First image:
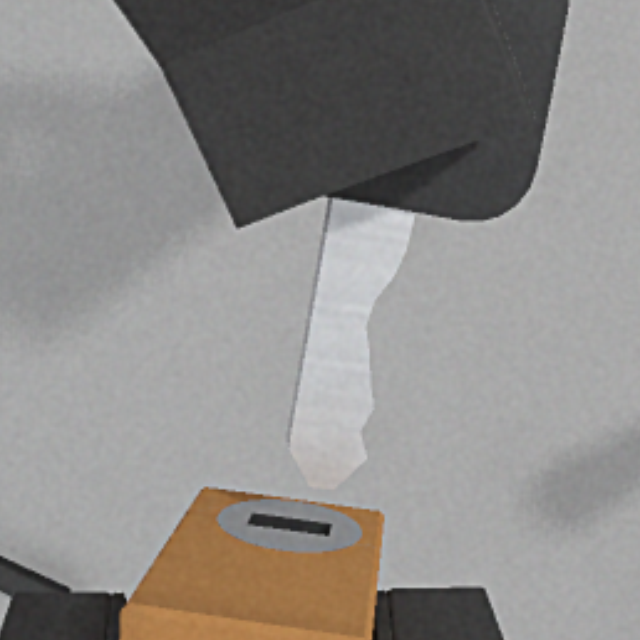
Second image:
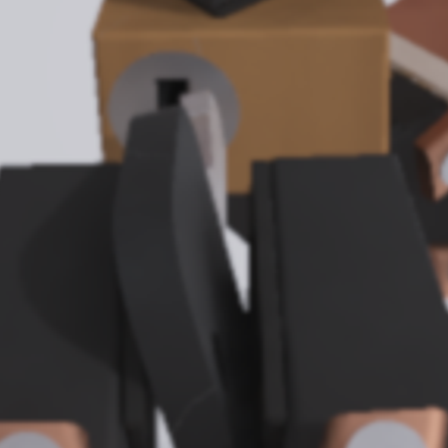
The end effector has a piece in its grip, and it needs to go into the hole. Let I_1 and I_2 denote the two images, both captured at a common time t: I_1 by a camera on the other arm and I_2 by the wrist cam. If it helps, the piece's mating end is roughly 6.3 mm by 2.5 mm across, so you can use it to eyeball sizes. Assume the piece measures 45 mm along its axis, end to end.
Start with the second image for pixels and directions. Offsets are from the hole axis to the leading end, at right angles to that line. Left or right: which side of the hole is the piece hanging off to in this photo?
right
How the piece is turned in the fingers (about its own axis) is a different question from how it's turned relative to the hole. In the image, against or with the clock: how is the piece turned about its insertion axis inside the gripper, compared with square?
against the clock
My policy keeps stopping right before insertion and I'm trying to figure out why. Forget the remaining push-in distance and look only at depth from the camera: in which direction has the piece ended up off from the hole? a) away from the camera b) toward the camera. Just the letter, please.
b
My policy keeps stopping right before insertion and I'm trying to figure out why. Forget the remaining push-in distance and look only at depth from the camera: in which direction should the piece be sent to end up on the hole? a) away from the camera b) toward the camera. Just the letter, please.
a
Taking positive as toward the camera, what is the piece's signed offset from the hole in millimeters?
+2.8 mm
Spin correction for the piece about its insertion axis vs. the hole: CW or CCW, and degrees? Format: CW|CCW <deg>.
CW 12
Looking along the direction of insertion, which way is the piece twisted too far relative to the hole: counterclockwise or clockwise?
counterclockwise
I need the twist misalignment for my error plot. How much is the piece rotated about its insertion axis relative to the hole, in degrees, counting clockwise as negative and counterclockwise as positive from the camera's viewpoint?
12°
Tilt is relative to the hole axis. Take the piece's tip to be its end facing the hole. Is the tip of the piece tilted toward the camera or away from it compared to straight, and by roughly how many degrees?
Away from the camera, 4°
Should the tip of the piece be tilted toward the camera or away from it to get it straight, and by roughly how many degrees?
Toward the camera, 4°
